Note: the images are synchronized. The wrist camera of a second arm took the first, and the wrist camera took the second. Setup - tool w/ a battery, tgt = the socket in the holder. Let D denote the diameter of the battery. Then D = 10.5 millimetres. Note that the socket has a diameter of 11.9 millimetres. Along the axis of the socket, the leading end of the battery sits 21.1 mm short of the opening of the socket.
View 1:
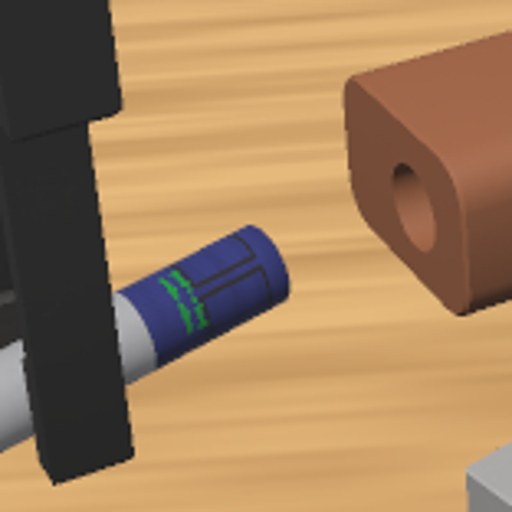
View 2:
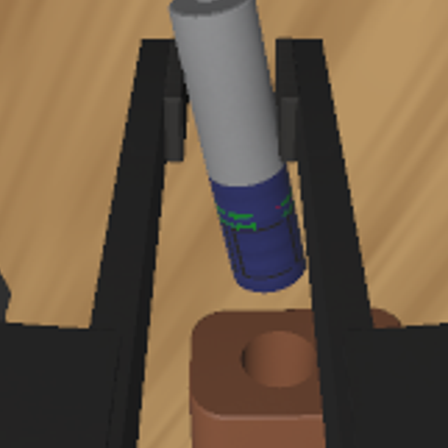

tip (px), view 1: (268, 262)
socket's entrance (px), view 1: (413, 207)
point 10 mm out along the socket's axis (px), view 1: (342, 229)
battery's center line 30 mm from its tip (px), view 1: (55, 372)
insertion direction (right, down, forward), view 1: [0.90, -0.23, 0.36]
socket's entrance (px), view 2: (279, 358)
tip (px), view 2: (270, 270)
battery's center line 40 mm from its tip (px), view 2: (216, 26)
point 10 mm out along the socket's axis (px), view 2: (281, 319)
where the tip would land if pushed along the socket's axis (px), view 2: (266, 359)
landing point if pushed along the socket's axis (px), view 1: (420, 214)
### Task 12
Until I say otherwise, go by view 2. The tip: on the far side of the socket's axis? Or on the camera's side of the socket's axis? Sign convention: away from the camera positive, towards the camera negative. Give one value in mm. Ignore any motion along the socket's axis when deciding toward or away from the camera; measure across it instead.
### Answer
-0.2
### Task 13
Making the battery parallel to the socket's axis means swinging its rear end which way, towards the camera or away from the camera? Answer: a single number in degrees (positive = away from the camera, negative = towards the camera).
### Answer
-3
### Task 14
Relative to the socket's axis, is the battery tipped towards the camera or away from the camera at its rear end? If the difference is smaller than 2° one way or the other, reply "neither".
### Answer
away
